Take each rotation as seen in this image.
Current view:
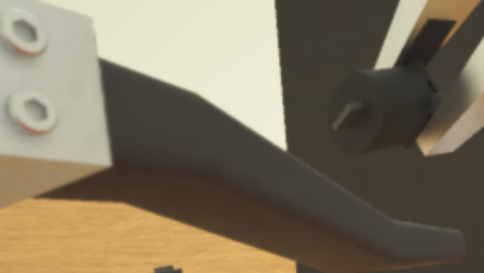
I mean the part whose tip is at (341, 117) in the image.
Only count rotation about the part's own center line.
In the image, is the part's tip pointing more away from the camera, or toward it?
toward
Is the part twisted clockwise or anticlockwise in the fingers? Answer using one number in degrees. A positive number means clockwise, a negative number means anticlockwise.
7.3
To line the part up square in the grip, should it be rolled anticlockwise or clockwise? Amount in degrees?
7.3° anticlockwise
